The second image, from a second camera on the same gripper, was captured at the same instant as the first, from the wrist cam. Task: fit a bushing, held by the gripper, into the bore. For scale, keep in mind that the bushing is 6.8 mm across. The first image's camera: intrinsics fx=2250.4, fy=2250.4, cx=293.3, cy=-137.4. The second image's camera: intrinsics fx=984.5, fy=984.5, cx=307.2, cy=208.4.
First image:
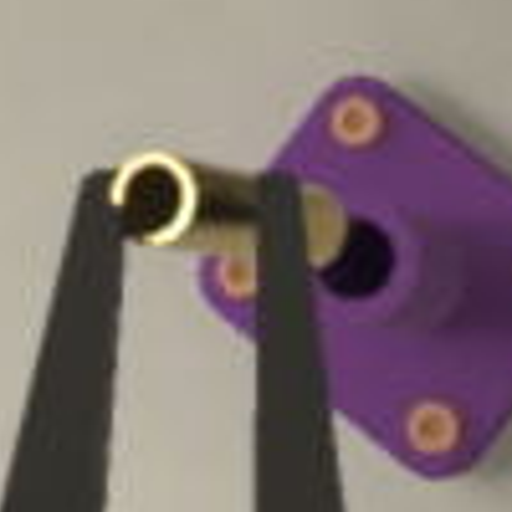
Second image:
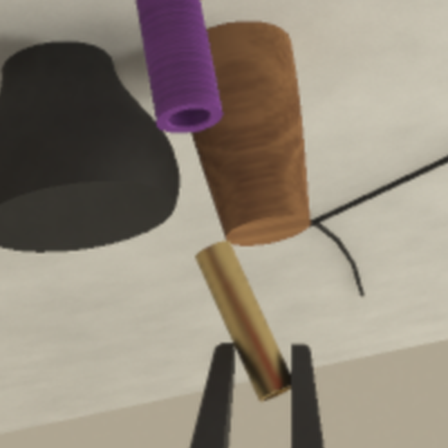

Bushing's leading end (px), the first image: (307, 227)
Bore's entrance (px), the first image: (354, 258)
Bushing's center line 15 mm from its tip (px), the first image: (229, 212)
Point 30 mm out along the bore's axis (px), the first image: (295, 239)
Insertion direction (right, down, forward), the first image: [0.19, 0.22, 0.96]
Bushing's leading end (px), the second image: (212, 250)
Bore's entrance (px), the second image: (189, 118)
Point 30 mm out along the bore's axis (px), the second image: (217, 273)
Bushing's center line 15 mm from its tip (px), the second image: (247, 326)
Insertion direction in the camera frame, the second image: [-0.20, -0.93, 0.32]
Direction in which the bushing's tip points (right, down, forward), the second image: [-0.42, -0.86, 0.28]
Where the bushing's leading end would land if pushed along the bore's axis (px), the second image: (189, 121)
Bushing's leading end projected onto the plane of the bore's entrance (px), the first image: (356, 244)
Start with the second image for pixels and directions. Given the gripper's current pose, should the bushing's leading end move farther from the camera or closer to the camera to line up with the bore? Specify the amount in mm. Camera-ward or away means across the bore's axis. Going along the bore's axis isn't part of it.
1.3 mm closer
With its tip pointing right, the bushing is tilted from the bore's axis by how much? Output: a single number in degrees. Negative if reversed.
-13
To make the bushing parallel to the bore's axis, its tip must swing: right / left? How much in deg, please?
13° right
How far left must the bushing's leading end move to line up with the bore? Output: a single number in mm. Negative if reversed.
-0.1
